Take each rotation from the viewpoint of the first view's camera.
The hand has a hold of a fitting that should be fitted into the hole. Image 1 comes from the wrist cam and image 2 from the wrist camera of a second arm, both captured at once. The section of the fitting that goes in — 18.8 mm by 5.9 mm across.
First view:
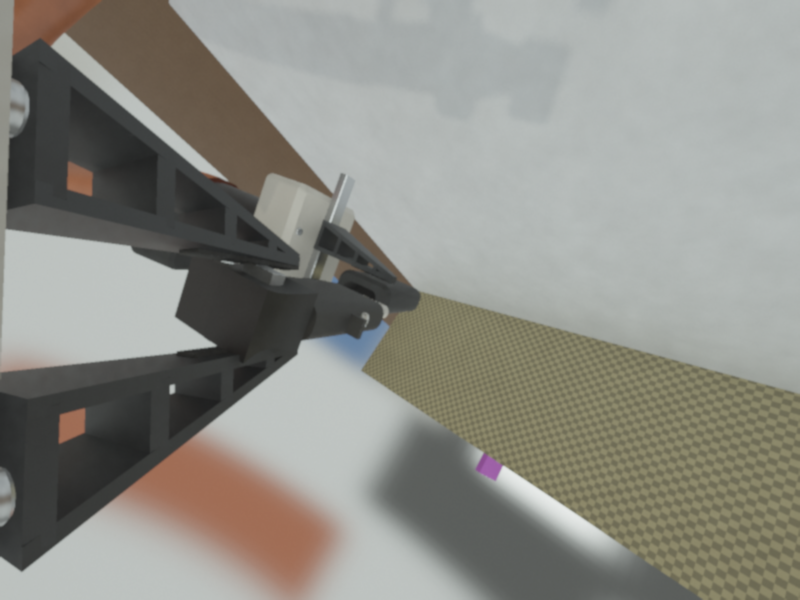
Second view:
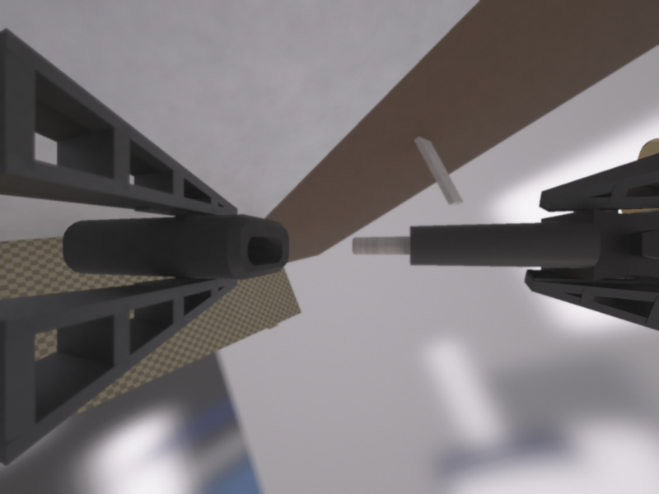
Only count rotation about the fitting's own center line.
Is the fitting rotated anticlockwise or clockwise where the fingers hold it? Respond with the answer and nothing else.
clockwise

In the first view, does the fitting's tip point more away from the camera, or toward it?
away
